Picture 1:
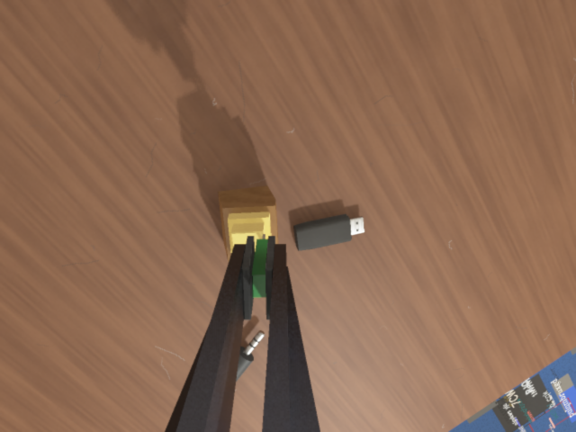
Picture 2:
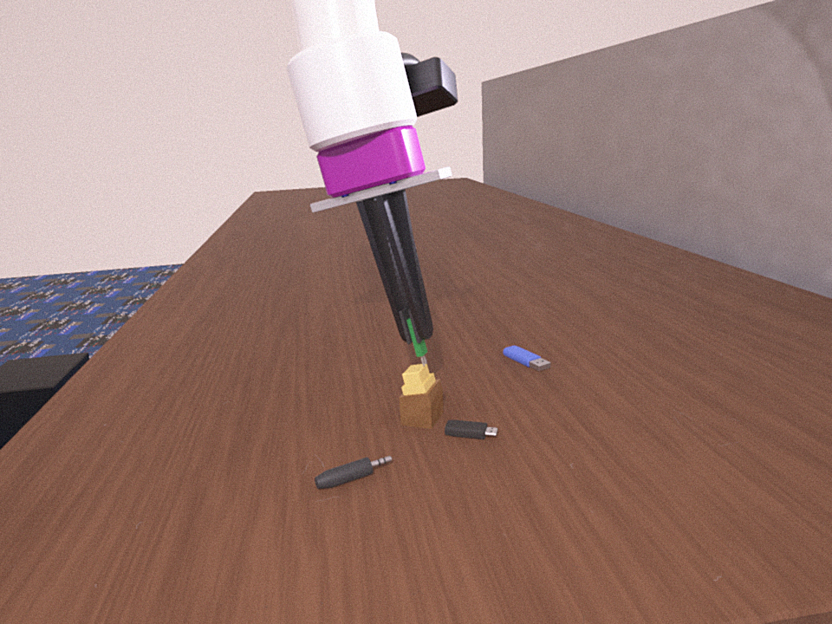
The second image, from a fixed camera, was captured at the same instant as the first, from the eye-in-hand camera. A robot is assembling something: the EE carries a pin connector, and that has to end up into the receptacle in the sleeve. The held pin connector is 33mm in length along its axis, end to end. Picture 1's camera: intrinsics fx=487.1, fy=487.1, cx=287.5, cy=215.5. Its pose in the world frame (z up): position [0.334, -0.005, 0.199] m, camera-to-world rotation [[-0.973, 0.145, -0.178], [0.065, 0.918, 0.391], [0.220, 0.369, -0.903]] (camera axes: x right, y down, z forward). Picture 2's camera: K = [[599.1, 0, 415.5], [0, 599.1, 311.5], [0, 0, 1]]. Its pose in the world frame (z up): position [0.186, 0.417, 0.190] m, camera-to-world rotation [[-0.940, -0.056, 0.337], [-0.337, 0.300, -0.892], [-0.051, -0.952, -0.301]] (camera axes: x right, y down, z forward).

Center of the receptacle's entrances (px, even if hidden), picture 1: (248, 250)
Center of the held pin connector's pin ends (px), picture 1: (264, 239)
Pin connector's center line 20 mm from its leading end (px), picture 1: (261, 265)
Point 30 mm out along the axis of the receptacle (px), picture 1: (241, 294)
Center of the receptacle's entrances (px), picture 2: (414, 368)
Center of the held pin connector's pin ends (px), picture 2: (425, 364)
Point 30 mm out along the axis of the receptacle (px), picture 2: (402, 325)
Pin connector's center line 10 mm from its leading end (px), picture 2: (421, 350)
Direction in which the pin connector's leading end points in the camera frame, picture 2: [0.26, 0.94, 0.22]
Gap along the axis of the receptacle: 0.2 mm
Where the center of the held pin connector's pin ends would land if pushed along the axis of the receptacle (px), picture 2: (425, 365)
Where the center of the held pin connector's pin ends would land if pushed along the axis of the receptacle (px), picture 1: (264, 239)
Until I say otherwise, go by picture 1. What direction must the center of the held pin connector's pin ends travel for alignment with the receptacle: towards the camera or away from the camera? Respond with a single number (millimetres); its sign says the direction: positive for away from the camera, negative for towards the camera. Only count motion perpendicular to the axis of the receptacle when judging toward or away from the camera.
5.5
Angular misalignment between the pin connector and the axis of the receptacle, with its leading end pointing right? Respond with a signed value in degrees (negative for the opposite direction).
0
